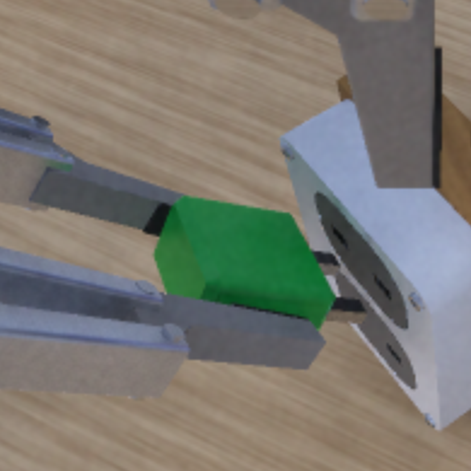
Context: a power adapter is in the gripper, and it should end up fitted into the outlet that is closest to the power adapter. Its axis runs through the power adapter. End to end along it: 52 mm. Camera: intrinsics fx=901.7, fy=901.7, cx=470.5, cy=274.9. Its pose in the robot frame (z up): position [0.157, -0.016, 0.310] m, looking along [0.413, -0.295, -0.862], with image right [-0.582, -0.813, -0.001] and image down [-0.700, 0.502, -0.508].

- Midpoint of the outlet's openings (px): (360, 261)
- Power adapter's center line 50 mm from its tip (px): (185, 268)
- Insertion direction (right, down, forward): [0.79, -0.53, 0.31]
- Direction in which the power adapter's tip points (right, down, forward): [0.77, 0.11, 0.63]
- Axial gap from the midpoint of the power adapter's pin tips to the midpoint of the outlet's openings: 6.2 mm
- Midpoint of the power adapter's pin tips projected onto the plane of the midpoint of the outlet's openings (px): (365, 276)
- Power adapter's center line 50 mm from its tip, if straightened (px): (200, 383)
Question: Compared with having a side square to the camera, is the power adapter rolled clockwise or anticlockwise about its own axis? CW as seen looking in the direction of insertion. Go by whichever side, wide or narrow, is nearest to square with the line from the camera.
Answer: Clockwise
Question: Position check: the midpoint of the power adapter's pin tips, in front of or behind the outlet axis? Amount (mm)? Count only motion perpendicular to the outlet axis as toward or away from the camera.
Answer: Can't tell exactly from this view: somewhere between 1.0 mm in front and 13.0 mm behind. A closer look or another angle would help.
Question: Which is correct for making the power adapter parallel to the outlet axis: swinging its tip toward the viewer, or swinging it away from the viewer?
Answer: Toward
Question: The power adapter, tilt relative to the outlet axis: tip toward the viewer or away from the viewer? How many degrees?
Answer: Away, 27°
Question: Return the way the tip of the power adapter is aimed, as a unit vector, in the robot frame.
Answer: [-0.26, -0.76, -0.60]
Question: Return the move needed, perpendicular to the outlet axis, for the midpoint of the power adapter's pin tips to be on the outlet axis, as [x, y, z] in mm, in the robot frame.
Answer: [1.3, 0.1, 6.8]
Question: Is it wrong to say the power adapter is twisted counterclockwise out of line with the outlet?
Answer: No
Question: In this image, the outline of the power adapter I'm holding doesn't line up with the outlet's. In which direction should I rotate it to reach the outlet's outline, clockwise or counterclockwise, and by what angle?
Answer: Clockwise, 10°.
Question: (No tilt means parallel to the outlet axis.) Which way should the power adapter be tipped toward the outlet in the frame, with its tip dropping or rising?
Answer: rising
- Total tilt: 42°
